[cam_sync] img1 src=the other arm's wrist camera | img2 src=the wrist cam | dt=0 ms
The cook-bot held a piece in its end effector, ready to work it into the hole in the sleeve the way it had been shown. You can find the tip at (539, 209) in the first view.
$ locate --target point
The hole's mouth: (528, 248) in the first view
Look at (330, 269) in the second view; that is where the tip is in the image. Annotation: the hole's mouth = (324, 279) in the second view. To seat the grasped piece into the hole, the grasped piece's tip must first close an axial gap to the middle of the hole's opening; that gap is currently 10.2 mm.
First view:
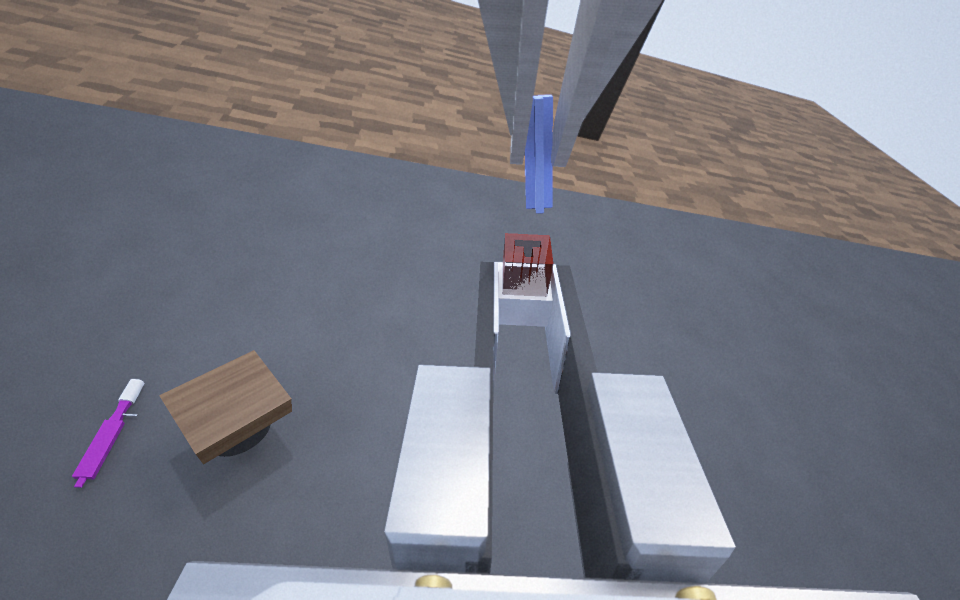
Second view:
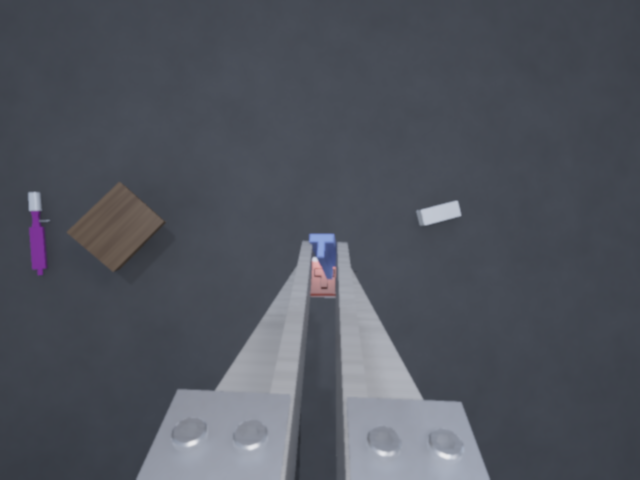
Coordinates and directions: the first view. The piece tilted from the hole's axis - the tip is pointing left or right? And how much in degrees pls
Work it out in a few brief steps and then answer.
Tip at (539, 209)
20 mm back along its center line: (538, 131)
If it were straight, that would be at (550, 138)
The difference has a component of 12.3 px left
At about 4.09 px/mm, that's 12.3 / 4.09 = 3.0 mm
Its rear end leans asin(3.0 / 20) = 9° that way, so its tip points right
Answer: 9° right

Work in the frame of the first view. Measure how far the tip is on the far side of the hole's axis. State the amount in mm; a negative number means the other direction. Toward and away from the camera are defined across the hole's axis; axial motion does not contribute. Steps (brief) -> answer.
Tip at (539, 209), hole at (528, 248)
Gap along the axis ≈ 10.2 mm
Pushed straight in, it lands at (534, 240)
Its miss has a component of 8.7 px farther from the camera
Scale that way ≈ 2.11 px/mm
Offset = 8.7 / 2.11 = 4.1 mm
Answer: +4.1

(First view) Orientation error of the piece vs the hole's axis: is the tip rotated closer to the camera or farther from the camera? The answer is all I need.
closer

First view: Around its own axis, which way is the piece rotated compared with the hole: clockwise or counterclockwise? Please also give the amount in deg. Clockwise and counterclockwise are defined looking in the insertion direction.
1° clockwise
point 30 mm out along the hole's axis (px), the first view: (542, 146)
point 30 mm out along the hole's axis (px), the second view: (324, 284)
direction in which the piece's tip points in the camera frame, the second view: [0.12, 0.32, 0.94]
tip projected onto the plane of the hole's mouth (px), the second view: (329, 268)
